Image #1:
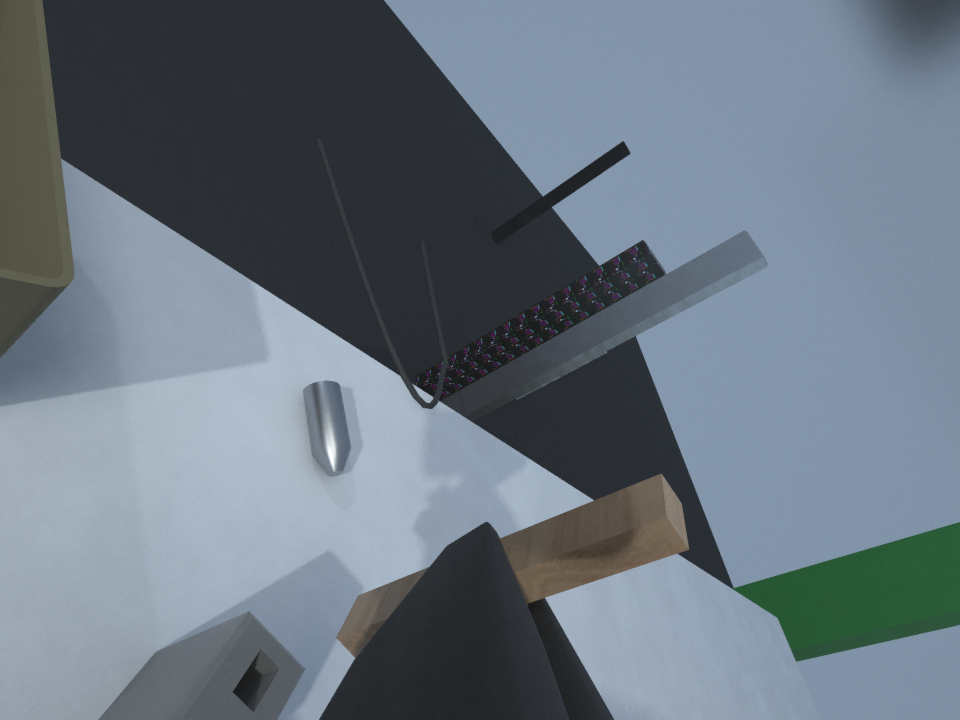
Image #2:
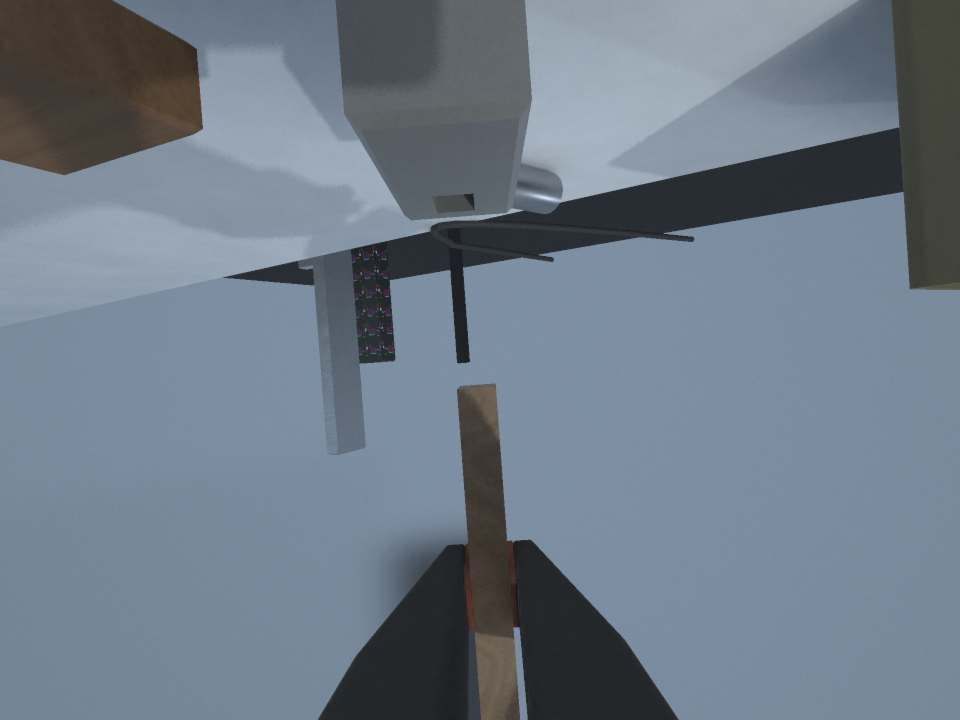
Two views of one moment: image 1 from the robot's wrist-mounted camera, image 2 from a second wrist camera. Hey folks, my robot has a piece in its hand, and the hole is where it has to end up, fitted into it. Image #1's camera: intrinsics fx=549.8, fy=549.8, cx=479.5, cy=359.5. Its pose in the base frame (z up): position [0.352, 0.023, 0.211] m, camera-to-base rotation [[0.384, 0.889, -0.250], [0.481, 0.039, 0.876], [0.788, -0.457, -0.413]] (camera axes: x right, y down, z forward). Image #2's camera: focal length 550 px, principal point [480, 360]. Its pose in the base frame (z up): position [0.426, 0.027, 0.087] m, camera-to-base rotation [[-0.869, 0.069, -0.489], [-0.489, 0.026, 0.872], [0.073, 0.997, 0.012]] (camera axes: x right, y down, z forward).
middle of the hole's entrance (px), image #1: [257, 679]
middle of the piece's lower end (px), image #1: [357, 626]
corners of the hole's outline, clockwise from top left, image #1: [260, 649], [279, 668], [253, 712], [232, 692]
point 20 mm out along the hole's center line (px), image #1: [303, 663]
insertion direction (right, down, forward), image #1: [-0.79, 0.46, 0.41]
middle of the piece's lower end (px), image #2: [477, 386]
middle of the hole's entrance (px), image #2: [454, 203]
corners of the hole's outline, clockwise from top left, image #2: [431, 196], [473, 193], [474, 210], [437, 213]
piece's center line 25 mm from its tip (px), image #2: [485, 495]
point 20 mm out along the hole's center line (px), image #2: [461, 295]
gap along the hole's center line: 40.4 mm
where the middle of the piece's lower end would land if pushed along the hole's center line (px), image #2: [464, 208]
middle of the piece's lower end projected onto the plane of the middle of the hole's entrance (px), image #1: [260, 662]
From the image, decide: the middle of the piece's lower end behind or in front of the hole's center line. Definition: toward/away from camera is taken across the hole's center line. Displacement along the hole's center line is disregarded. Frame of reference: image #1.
behind
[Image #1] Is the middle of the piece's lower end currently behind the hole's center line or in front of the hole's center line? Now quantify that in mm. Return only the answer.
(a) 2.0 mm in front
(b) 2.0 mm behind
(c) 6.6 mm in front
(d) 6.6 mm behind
b
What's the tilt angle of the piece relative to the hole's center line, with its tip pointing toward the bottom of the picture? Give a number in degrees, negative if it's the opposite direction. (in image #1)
0
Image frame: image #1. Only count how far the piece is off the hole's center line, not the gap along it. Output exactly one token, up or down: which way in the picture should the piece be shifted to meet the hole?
down
